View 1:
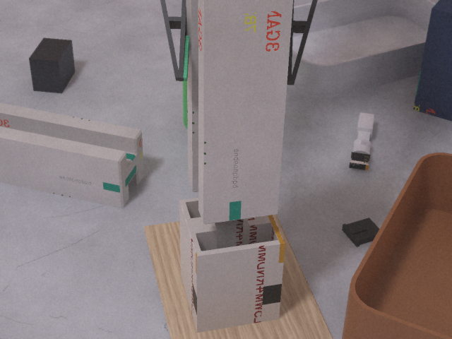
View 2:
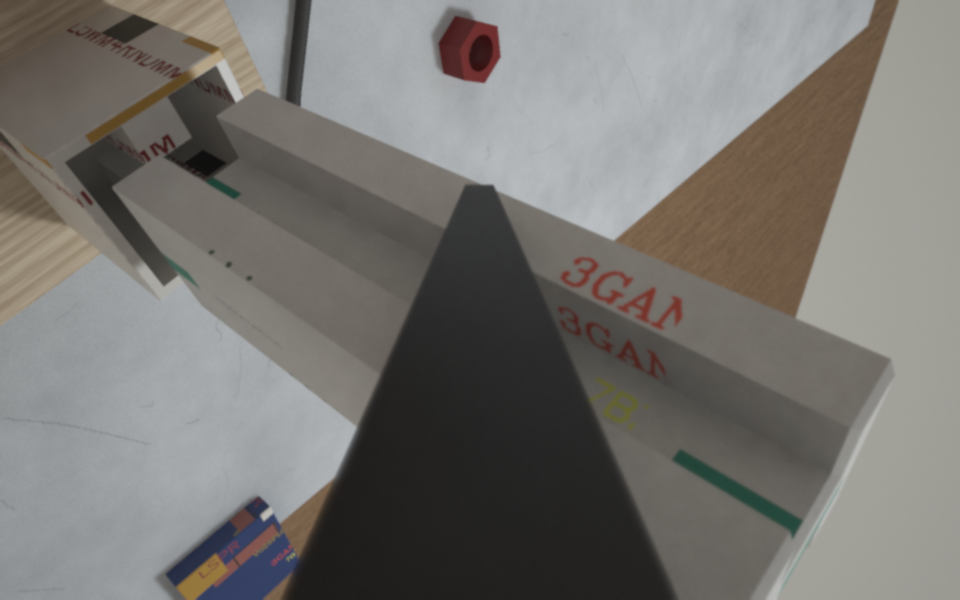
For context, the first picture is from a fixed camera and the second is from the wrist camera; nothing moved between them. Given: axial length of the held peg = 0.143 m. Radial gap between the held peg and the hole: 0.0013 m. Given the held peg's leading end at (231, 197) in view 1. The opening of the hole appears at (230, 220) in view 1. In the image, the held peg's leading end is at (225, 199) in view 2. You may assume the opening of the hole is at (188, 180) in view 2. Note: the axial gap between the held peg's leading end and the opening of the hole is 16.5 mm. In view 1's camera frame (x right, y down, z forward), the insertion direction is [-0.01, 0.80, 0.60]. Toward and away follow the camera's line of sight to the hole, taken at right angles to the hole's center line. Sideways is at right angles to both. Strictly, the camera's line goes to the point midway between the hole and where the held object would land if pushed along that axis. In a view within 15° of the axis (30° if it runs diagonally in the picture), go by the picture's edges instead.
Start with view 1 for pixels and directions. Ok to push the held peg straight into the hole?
Yes. It's lined up and straight, so slide it straight in.

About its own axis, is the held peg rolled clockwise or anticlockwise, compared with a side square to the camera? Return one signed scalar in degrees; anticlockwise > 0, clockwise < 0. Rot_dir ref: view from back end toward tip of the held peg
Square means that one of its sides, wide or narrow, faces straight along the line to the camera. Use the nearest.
15

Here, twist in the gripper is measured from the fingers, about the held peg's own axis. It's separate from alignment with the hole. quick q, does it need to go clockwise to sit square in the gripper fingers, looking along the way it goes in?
yes

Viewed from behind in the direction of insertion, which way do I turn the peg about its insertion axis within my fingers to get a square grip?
Clockwise

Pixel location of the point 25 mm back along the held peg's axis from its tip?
(232, 160)

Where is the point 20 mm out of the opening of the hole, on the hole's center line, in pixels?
(231, 192)

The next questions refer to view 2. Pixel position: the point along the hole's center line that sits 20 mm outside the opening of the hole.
(231, 206)

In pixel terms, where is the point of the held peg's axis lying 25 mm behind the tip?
(285, 236)

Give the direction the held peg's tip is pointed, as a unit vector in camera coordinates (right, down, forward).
[-0.74, -0.40, 0.53]

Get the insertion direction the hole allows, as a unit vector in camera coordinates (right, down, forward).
[-0.74, -0.40, 0.53]

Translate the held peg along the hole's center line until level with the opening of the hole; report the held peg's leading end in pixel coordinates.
(190, 178)

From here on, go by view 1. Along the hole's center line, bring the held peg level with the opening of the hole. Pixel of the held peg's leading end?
(230, 221)
